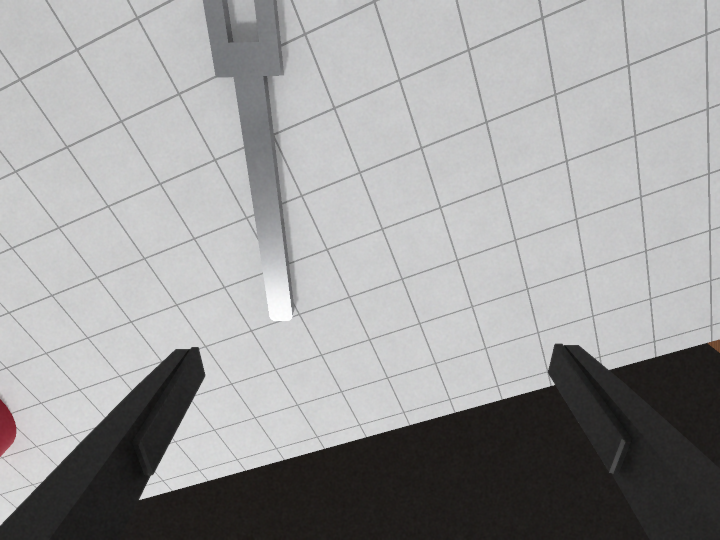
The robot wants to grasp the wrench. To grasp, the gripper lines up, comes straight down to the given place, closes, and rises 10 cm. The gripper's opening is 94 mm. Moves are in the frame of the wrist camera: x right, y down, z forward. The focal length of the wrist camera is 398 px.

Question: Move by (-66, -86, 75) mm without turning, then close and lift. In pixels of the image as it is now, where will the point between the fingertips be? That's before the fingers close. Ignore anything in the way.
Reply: (225, 134)

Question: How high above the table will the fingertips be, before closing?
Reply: 22 mm

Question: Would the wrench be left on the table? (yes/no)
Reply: yes

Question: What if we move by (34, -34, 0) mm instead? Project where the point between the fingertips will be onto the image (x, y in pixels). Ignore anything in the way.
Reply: (500, 232)

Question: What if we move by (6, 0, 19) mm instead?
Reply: (392, 345)

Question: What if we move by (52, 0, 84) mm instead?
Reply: (477, 320)

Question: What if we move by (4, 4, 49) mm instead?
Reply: (381, 341)

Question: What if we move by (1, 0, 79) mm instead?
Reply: (370, 321)

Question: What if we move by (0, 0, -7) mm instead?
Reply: (376, 365)

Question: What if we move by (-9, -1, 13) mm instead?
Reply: (344, 348)

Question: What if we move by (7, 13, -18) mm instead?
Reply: (408, 435)
